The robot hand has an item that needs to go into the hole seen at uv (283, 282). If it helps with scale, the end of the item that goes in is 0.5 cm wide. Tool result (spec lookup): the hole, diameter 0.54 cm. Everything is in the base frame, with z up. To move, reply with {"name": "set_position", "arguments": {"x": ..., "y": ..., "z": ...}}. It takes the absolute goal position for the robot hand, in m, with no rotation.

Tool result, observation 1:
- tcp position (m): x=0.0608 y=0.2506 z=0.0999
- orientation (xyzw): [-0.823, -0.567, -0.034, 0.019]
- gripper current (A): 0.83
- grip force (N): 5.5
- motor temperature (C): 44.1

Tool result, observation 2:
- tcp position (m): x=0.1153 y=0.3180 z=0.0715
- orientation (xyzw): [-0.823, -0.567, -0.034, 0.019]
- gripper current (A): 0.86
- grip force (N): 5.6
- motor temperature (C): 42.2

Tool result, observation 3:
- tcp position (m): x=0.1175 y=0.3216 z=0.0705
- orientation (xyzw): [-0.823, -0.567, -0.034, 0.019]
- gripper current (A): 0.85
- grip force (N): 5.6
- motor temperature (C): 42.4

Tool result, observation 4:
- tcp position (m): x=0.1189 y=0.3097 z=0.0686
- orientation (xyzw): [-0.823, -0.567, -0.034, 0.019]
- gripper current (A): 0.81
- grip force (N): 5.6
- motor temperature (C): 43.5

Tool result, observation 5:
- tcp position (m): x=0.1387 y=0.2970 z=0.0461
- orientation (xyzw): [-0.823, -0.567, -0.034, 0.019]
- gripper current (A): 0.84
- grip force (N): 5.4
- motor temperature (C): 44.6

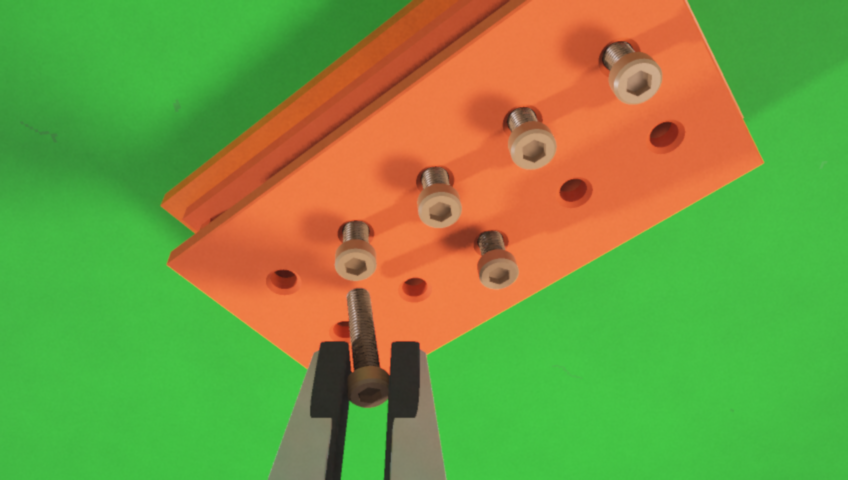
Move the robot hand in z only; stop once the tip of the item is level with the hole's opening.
{"name": "set_position", "arguments": {"x": 0.1387, "y": 0.2970, "z": 0.0423}}
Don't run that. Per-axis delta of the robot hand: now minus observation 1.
x=0.0779 y=0.0464 z=-0.0538
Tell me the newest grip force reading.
5.4 N
